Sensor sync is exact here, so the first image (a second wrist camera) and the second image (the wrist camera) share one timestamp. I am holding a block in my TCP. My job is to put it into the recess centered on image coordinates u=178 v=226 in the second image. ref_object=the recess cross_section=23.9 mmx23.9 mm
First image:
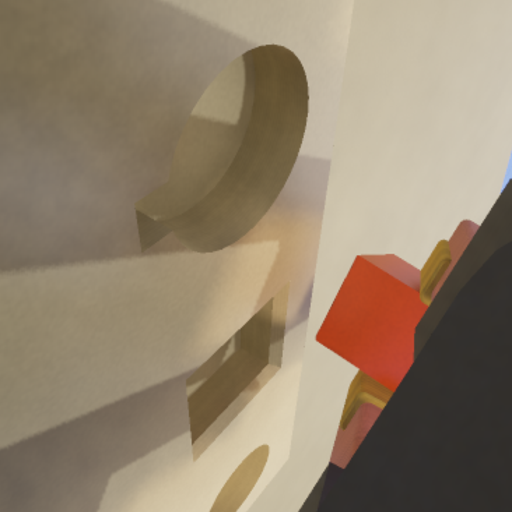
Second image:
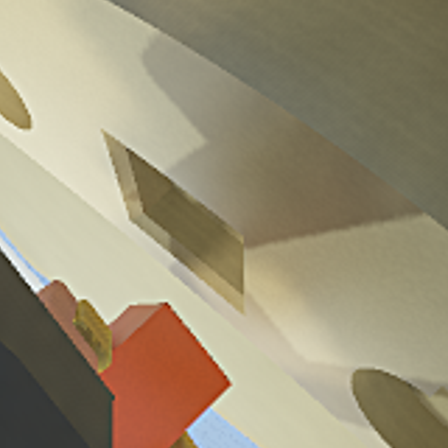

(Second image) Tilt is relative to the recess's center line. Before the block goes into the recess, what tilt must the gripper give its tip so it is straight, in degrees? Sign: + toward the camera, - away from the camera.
+4°
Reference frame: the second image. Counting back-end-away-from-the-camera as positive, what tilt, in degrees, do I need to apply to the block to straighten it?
4 degrees
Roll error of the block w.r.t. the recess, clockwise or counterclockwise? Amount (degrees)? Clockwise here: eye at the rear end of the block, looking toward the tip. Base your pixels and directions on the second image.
34 degrees clockwise
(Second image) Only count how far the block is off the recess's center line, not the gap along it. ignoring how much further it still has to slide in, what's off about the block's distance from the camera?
it's too far
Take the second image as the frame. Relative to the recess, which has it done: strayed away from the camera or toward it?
away
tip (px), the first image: [354, 293]
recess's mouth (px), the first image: [241, 373]
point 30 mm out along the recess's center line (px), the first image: [377, 454]
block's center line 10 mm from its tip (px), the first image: [394, 318]
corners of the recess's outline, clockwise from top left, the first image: [194, 379], [282, 294], [276, 368], [200, 450]
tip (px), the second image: [180, 341]
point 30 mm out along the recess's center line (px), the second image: [37, 359]
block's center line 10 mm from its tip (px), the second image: [142, 377]
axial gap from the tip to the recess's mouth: 8.0 mm
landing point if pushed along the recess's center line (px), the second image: [210, 312]
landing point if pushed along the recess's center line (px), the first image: [322, 275]
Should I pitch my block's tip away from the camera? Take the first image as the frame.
No.
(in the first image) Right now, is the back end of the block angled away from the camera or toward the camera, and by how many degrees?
Toward the camera, 3 degrees
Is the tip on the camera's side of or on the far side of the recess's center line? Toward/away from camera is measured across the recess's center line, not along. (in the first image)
far side
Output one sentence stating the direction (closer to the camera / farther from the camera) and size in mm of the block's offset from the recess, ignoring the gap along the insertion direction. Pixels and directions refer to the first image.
The block is 11.0 mm farther from the camera.
